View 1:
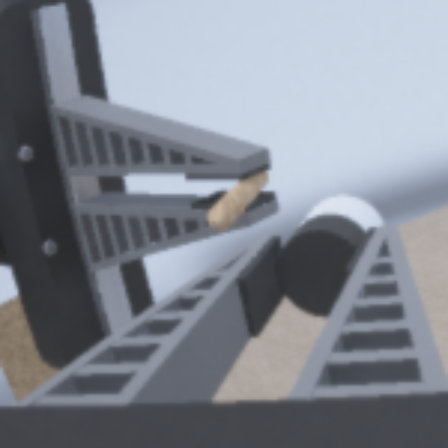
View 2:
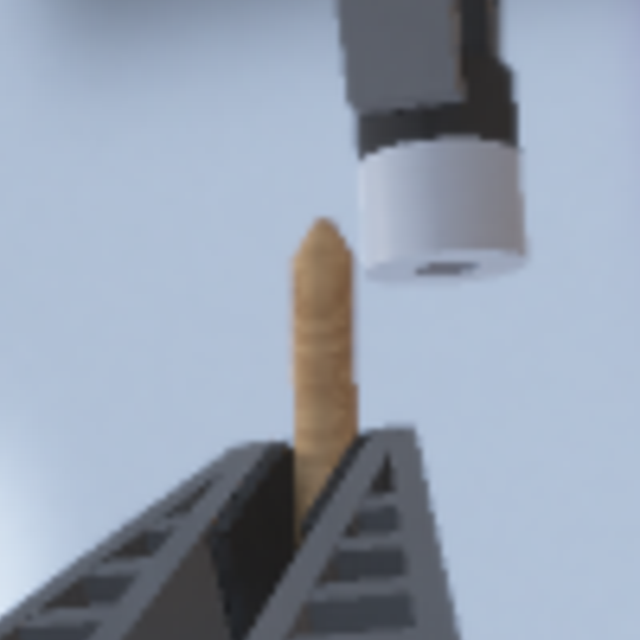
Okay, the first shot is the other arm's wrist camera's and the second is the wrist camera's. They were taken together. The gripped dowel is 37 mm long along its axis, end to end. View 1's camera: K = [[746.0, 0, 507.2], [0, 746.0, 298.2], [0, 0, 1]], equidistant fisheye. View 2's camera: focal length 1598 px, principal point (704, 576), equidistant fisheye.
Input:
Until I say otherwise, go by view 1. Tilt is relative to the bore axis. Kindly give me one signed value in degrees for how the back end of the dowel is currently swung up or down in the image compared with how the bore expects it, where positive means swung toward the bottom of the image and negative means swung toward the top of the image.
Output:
-3°

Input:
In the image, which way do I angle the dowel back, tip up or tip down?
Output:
Tip up

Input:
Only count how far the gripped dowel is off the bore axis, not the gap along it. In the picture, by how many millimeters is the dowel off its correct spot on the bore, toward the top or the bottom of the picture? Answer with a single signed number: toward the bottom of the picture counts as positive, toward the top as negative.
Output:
-3 mm

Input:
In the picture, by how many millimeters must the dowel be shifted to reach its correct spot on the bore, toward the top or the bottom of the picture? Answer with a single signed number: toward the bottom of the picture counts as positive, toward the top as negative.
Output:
+3 mm

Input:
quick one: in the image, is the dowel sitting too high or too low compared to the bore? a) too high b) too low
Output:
a

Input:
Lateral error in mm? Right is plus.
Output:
-33 mm
